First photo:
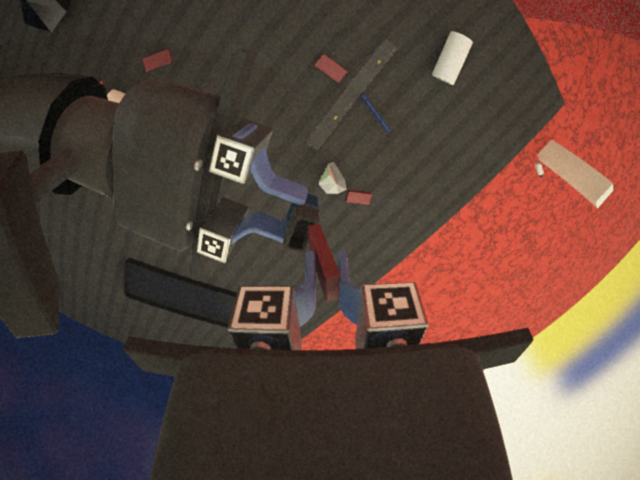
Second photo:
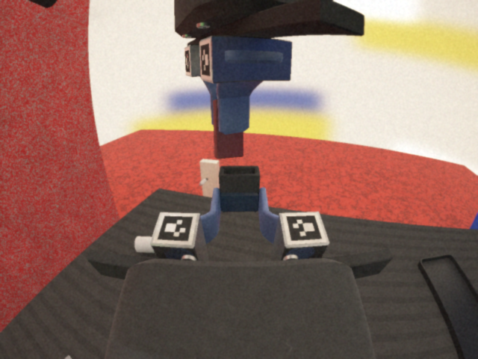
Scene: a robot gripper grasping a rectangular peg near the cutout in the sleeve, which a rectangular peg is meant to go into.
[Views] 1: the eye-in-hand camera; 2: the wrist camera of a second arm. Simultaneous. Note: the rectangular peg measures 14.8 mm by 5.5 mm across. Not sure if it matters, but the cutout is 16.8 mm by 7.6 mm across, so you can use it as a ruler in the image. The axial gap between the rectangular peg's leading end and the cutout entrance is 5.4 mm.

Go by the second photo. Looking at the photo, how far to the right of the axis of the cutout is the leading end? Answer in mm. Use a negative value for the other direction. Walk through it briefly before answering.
Leading end at (229, 157), cutout at (239, 170)
Gap along the axis ≈ 5.4 mm
Pushed straight in, it lands at (229, 166)
Its miss has a component of 10.1 px left
Scale that way ≈ 1.91 px/mm
Offset = 10.1 / 1.91 = 5.3 mm
Answer: -5.3
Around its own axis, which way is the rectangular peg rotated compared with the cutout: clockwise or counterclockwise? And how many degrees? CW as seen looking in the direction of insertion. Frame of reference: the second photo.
counterclockwise, 23 degrees
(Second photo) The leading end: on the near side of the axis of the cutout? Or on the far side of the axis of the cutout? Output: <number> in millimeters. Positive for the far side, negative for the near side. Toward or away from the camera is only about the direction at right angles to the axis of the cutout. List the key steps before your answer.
The second photo: leading end at (229, 157), cutout at (239, 170)
The first photo: leading end at (314, 236), cutout at (300, 235)
Let g be the gap along the axis, d the offset away from the second photo's camera, and s the offset to the right in the second photo
s ≈ -5.3 mm
In the second photo it looks 6.7 mm out along the axis: 0.9 g + 0.44 d + 0.01 s = 6.7
In the first photo it looks 5.9 mm across the axis (right is positive): 0.95 d - 0.31 s = 5.9
Solving: g = 5.3 mm, d = 4.5 mm
Answer: 4.5
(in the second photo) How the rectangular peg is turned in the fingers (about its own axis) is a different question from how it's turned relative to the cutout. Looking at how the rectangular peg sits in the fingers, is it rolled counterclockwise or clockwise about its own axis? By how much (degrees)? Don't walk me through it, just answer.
clockwise, 1 degree
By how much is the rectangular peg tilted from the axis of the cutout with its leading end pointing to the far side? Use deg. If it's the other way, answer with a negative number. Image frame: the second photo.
-12
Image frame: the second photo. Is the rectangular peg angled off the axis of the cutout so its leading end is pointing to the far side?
no
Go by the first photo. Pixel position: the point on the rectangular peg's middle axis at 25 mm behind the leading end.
(329, 280)
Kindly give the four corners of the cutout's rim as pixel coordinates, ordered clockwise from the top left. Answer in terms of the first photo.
(298, 219), (315, 224), (302, 250), (287, 247)
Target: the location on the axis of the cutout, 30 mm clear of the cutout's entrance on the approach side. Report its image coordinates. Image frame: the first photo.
(301, 284)
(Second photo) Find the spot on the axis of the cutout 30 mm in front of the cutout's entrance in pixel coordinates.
(239, 111)
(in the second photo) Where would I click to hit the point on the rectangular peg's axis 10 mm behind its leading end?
(228, 138)
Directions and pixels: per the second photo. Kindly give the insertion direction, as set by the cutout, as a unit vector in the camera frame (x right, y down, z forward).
[0.00, 0.88, 0.48]
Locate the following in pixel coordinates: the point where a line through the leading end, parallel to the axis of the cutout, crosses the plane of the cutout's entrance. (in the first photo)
(313, 229)
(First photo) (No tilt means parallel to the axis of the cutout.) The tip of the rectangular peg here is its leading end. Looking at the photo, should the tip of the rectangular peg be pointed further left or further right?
It should be pointed further right.
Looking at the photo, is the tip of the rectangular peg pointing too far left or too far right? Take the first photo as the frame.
It's pointing too far left.
